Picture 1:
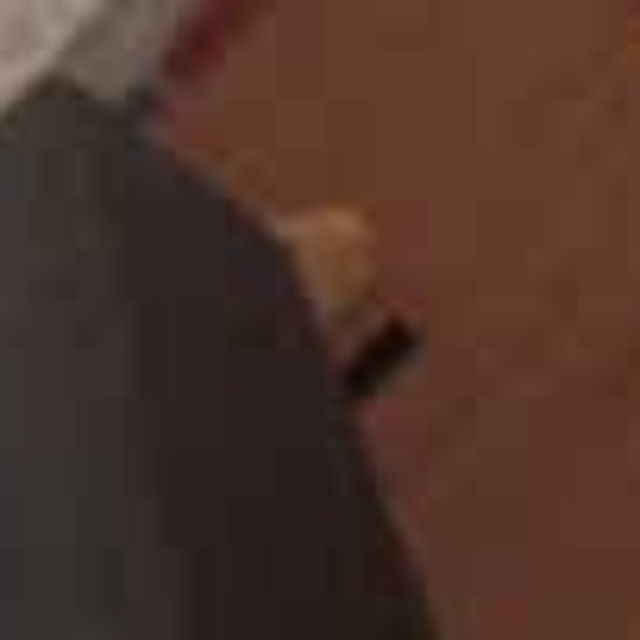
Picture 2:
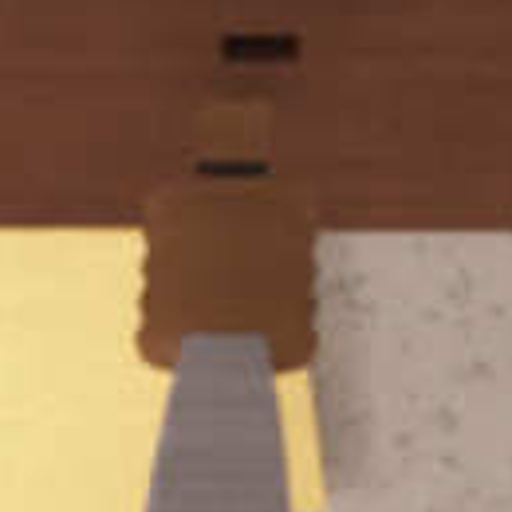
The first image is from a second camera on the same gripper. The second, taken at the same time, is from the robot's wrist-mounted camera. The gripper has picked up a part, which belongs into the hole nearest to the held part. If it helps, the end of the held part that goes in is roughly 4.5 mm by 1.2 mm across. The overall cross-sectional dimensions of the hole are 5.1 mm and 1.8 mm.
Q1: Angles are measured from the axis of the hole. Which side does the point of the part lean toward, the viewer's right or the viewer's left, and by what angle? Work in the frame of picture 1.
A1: The viewer's right, 14°

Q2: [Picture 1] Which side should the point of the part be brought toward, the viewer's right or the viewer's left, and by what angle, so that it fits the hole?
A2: The viewer's left, 14°

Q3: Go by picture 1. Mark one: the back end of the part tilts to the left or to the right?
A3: left

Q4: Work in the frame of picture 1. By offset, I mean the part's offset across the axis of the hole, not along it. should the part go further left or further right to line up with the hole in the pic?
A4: further right

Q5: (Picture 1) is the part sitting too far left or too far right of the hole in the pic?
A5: too far left

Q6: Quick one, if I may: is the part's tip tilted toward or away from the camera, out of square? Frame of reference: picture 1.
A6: Away

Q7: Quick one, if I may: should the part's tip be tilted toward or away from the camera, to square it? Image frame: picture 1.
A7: Toward

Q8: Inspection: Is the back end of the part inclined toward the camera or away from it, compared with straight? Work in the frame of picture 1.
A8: The back end is inclined 11° toward the camera.

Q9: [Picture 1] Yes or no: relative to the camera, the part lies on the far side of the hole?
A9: No
